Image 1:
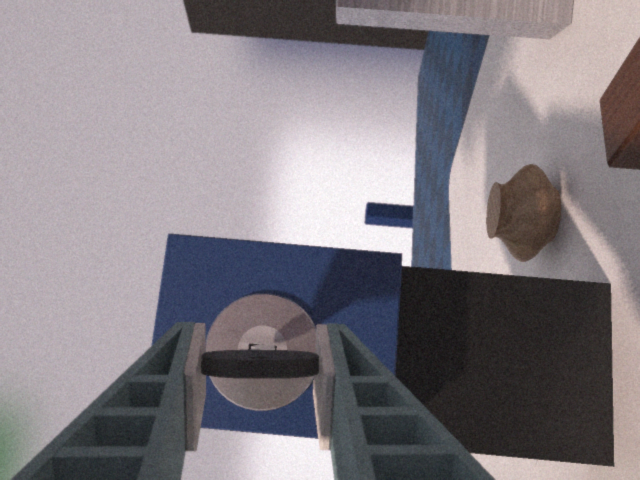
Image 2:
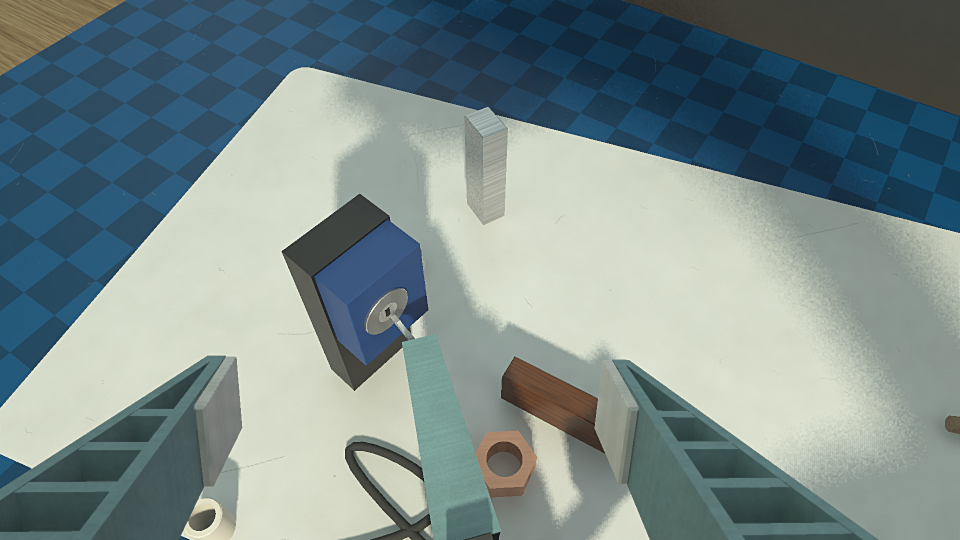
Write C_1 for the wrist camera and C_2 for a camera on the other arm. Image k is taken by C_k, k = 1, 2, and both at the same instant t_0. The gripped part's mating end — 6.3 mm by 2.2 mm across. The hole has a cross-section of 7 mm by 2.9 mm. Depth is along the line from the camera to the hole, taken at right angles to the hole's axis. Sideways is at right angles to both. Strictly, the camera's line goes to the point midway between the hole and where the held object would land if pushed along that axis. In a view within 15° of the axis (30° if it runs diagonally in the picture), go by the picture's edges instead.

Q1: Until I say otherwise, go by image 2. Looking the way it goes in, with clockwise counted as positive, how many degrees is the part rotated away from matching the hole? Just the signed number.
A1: -5

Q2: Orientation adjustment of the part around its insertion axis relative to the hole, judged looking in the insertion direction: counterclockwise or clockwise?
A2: clockwise

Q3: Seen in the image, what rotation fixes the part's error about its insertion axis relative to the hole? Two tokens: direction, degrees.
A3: clockwise 5

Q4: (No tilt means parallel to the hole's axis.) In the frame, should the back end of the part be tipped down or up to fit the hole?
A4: up
